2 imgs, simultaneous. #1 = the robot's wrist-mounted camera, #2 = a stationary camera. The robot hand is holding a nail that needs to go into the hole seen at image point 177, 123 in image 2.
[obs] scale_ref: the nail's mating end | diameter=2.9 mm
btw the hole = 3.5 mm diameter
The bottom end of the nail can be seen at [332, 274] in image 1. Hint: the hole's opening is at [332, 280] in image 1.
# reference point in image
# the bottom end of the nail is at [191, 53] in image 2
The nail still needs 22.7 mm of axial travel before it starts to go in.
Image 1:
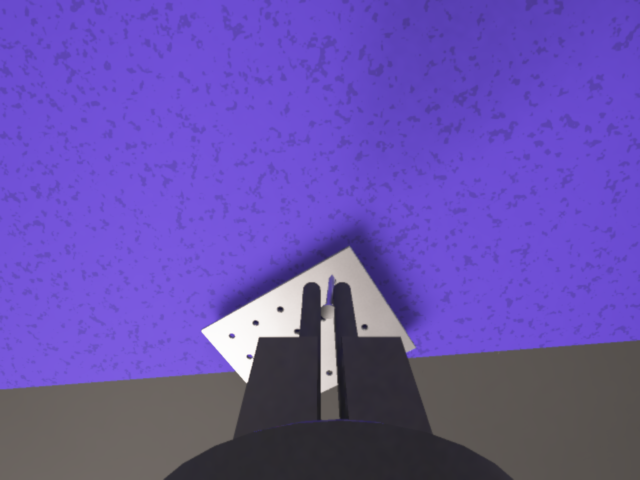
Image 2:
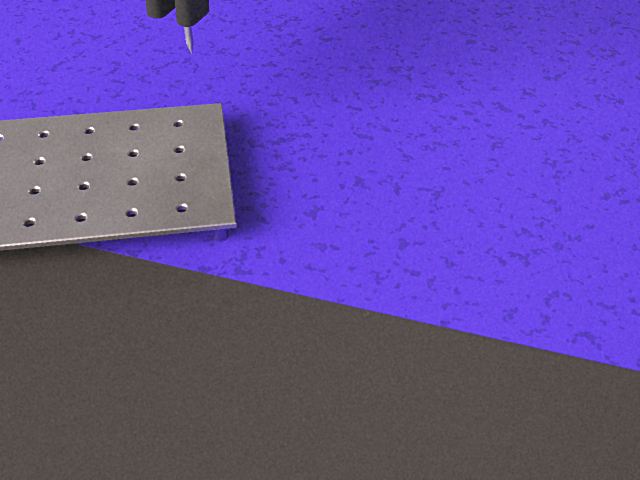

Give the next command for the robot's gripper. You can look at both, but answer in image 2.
Shift the nail 8 mm left and 13 mm to the near side. Then push it straight in.
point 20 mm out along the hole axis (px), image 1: [332, 300]
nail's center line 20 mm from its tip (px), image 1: [329, 296]
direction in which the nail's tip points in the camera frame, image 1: [0.08, -0.37, 0.93]
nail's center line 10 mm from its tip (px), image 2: [187, 29]
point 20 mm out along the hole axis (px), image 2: [171, 78]
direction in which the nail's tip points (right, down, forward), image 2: [0.03, 0.74, 0.67]
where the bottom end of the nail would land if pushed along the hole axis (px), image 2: [197, 103]
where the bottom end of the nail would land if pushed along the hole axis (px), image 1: [332, 254]
